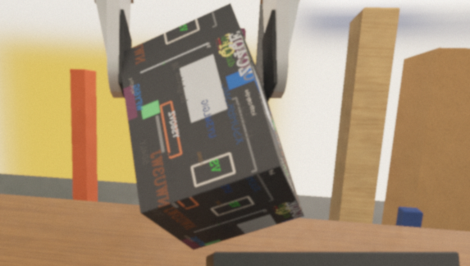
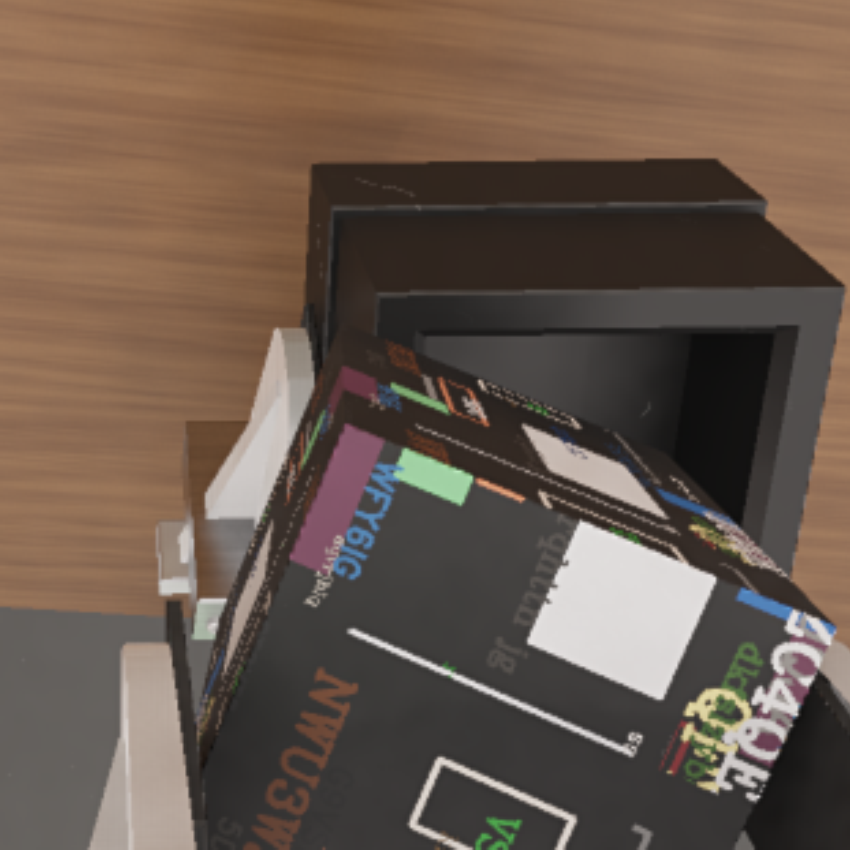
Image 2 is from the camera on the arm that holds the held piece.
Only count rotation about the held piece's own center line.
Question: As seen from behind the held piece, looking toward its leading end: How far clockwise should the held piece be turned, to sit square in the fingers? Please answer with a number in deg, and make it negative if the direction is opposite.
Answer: -22
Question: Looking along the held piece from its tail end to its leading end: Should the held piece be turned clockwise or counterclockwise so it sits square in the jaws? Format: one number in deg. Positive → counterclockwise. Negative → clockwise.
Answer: 22
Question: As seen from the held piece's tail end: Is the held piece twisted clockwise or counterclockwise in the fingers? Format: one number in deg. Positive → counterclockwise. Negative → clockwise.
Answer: -22
